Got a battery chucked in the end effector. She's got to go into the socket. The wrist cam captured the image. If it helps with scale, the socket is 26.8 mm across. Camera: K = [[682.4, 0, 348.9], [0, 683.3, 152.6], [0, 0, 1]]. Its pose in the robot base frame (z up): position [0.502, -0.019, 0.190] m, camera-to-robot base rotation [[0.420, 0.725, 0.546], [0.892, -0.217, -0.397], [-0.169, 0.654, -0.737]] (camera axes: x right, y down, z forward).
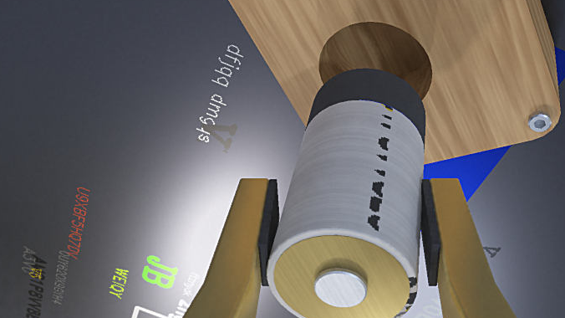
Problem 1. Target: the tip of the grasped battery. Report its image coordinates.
[368, 116]

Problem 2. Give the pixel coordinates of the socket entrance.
[374, 72]

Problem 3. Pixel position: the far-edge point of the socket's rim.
[364, 115]

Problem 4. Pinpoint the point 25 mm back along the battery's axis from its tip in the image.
[356, 188]

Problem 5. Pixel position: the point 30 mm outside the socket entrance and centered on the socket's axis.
[353, 156]

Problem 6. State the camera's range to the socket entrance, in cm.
16.1 cm

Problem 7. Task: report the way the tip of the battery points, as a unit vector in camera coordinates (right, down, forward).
[0.12, -0.61, 0.78]

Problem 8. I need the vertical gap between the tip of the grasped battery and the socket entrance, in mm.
10.5 mm

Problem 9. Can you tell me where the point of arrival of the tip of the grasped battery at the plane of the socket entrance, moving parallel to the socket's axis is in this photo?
[375, 89]

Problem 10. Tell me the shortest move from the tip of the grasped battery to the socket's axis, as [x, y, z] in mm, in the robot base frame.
[-4.6, 2.0, 0.0]

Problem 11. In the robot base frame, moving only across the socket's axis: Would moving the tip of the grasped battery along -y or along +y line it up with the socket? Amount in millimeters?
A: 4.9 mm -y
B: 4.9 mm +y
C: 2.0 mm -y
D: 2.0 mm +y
D

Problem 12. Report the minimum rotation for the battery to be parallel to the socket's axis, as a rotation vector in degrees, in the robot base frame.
[4, 2, 0]

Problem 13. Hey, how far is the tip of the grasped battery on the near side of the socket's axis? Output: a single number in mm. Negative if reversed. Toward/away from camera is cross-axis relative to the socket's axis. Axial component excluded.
-4.9

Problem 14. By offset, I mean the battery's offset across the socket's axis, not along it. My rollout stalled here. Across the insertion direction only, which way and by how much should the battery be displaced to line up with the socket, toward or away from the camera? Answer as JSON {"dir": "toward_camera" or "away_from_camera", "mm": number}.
{"dir": "toward_camera", "mm": 4.9}

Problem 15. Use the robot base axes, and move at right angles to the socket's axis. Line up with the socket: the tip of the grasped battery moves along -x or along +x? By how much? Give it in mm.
-x, 4.6 mm

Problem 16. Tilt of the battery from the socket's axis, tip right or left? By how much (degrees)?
left, 2°

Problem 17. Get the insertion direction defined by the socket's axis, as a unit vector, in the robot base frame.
[0.00, 0.00, -1.00]

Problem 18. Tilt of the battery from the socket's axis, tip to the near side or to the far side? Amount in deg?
far side, 4°

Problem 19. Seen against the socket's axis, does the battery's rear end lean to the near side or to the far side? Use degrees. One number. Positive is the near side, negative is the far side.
4
